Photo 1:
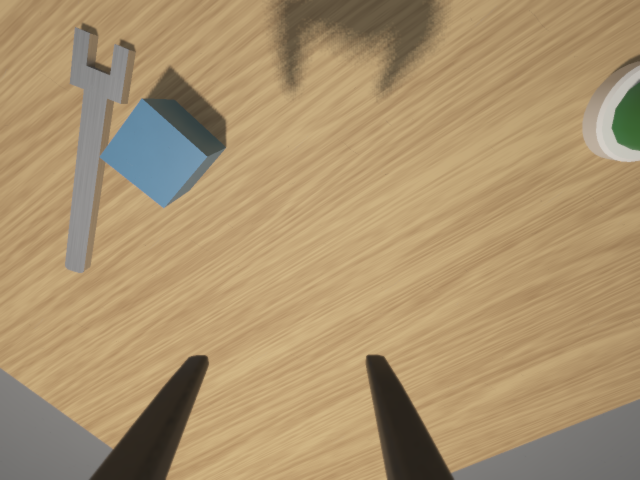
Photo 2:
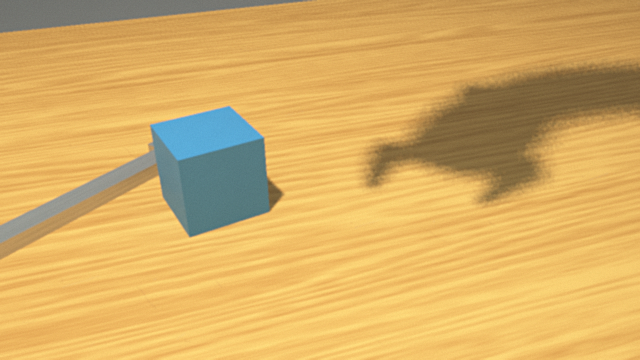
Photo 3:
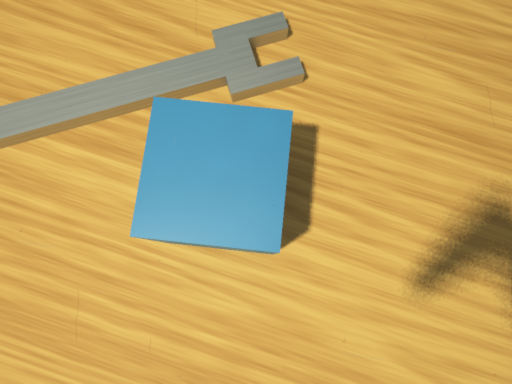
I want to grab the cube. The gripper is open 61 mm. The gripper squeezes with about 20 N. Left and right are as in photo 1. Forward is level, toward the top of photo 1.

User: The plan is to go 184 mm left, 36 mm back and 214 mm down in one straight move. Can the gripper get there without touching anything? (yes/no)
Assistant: yes
